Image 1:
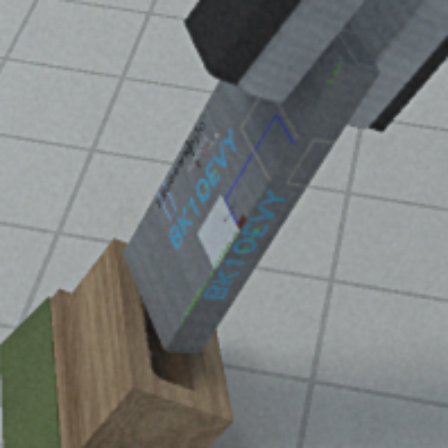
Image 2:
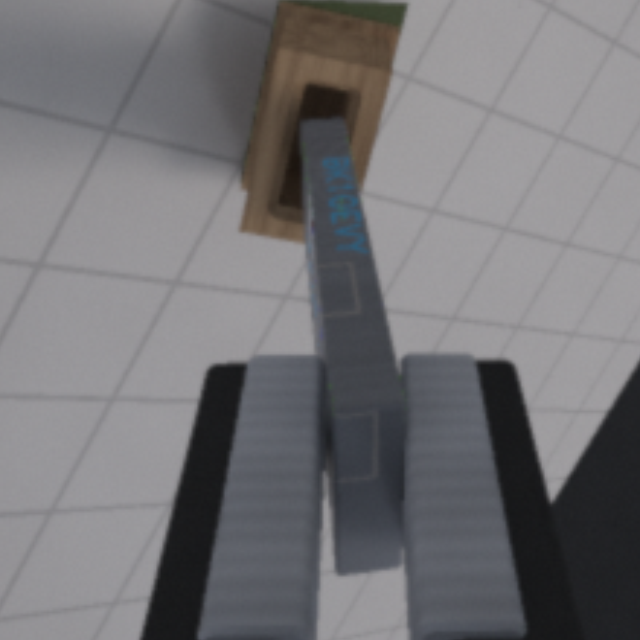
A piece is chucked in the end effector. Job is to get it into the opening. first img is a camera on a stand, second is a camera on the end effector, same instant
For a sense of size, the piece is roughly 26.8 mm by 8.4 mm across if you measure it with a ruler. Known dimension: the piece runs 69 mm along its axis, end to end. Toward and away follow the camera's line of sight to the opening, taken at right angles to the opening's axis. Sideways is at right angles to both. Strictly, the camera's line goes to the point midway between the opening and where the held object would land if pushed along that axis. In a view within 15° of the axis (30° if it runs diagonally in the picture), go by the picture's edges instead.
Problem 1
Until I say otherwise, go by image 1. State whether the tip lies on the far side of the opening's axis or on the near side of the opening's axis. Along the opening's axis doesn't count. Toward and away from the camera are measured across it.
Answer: far side
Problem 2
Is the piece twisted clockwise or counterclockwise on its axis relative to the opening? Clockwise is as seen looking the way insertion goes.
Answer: counterclockwise
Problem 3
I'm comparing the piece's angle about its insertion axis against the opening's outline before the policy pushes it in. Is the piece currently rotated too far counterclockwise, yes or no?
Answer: Yes.
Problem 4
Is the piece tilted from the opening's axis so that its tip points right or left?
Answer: right
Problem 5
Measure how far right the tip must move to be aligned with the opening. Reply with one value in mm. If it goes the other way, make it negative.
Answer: 4.7
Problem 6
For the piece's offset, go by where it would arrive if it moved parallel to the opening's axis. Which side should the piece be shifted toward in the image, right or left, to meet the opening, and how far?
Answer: Right, 4.7 mm
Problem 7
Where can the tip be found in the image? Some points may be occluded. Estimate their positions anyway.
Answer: [160, 303]
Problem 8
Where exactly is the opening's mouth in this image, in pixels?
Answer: [171, 326]
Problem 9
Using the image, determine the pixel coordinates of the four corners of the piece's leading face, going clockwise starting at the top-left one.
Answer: [123, 255], [155, 258], [198, 353], [165, 351]
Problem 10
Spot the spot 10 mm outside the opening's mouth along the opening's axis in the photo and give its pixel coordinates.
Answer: [199, 293]
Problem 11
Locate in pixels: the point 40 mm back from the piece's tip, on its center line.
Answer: [252, 148]
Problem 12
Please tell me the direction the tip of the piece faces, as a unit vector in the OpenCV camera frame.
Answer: [-0.44, 0.70, 0.57]
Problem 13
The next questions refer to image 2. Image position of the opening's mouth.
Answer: [313, 154]
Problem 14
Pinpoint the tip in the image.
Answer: [323, 178]
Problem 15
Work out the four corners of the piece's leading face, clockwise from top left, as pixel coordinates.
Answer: [302, 121], [342, 118], [343, 232], [306, 235]
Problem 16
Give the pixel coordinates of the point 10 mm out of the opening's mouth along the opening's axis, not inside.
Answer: [310, 180]
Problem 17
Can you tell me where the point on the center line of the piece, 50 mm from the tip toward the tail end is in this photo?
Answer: [351, 372]
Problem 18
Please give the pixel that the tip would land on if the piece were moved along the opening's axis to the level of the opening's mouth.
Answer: [323, 175]
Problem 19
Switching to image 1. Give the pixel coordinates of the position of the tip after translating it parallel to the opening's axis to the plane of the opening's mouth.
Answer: [157, 307]
